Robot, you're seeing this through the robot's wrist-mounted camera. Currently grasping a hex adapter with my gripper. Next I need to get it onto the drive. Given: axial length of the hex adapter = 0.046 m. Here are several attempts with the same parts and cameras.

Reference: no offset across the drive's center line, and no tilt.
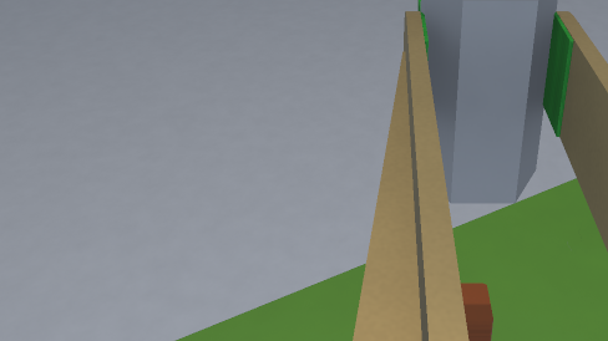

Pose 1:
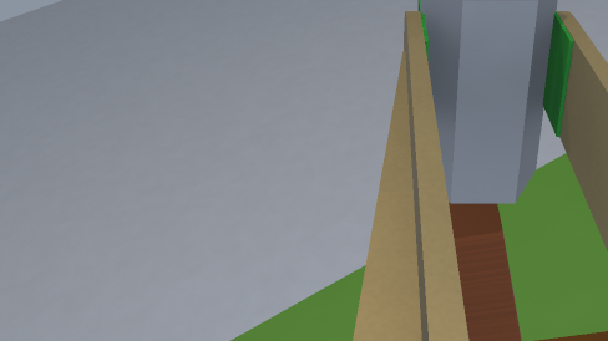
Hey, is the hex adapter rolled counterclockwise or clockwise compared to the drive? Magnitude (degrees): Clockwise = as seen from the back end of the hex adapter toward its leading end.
1° counterclockwise
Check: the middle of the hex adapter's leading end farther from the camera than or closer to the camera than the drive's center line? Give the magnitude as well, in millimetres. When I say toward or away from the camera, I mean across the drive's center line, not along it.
3.1 mm farther
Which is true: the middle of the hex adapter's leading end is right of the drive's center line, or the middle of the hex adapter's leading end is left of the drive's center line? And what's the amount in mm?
2.8 mm right
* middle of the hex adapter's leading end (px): (475, 171)
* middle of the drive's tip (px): (471, 216)
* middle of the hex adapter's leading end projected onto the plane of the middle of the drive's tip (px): (482, 206)

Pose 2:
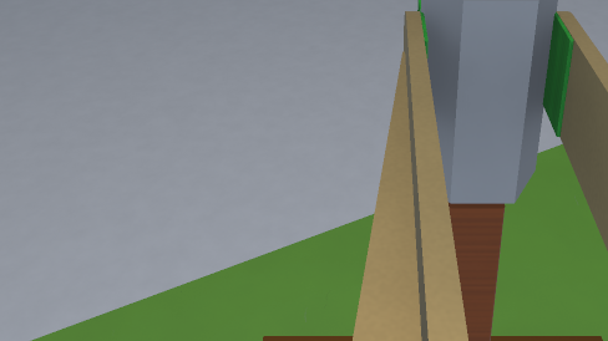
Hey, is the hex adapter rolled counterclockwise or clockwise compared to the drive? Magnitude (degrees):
0°
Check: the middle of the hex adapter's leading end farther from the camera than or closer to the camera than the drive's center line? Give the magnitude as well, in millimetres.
0.1 mm farther
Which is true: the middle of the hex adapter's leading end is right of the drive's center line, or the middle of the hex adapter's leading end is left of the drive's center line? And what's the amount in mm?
0.0 mm
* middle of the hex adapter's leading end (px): (475, 171)
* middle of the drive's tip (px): (473, 190)
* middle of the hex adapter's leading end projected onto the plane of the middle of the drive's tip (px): (473, 190)

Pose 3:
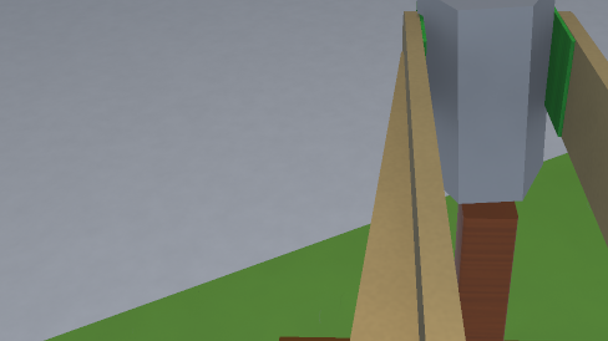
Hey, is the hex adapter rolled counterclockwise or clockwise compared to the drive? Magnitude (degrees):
1° counterclockwise
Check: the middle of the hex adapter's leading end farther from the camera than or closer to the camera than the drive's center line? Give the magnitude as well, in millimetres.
1.5 mm closer
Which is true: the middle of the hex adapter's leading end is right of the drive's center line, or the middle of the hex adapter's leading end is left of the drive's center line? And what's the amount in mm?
1.8 mm left
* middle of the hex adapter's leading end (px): (483, 168)
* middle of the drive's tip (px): (487, 201)
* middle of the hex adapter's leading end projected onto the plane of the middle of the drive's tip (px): (480, 204)

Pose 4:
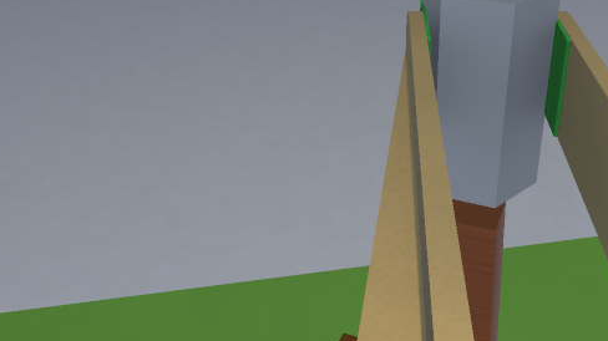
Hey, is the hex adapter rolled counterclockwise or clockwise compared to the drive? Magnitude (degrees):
0°
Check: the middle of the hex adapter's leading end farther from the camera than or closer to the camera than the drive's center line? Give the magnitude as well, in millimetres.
0.1 mm farther
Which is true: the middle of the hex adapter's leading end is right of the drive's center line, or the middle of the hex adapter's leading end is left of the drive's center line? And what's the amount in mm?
0.1 mm left
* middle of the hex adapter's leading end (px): (475, 171)
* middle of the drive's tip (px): (474, 209)
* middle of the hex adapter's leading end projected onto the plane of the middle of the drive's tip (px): (473, 208)

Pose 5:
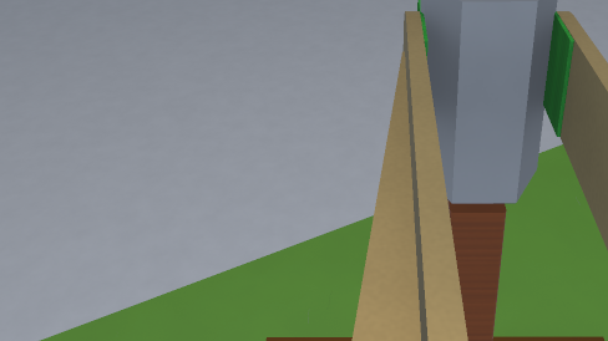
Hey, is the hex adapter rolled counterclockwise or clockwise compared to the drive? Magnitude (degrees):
0°
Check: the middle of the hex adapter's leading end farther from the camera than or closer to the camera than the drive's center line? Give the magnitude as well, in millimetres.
0.1 mm farther
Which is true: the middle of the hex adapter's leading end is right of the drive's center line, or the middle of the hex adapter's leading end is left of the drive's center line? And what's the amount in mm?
0.0 mm
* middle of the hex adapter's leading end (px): (476, 170)
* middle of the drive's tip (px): (475, 194)
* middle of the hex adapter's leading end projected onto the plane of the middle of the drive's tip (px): (475, 194)

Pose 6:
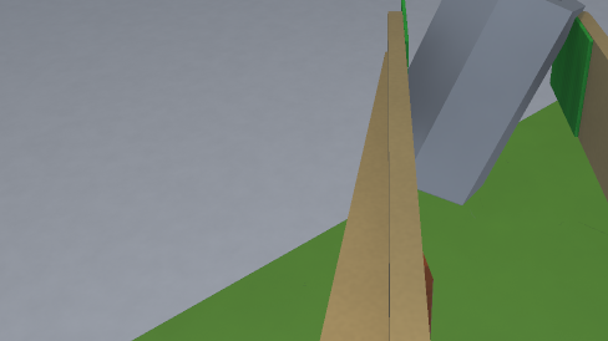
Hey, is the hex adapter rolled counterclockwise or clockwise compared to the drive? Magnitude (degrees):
12° clockwise
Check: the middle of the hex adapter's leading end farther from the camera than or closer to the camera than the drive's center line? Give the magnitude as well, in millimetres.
1.8 mm closer
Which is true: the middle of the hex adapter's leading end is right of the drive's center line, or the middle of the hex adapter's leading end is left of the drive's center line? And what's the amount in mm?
5.1 mm right
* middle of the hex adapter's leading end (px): (427, 165)
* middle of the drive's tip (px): (402, 266)
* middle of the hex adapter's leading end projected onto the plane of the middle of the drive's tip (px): (423, 273)

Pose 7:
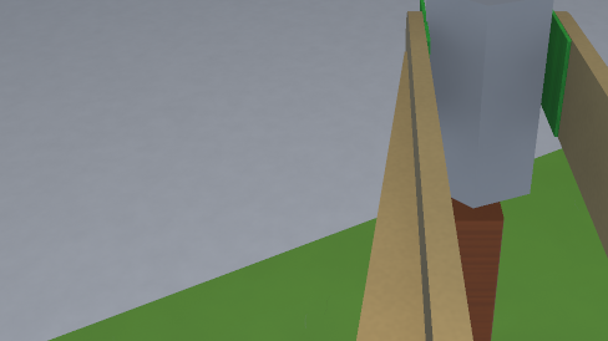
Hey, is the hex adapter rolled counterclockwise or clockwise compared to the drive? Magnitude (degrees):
20° counterclockwise
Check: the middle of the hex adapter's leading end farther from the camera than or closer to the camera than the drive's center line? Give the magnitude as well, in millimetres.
1.5 mm farther
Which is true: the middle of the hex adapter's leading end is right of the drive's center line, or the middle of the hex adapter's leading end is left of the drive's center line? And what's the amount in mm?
0.1 mm right
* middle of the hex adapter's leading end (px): (476, 170)
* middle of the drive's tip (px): (472, 202)
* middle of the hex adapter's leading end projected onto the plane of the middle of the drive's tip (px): (473, 198)
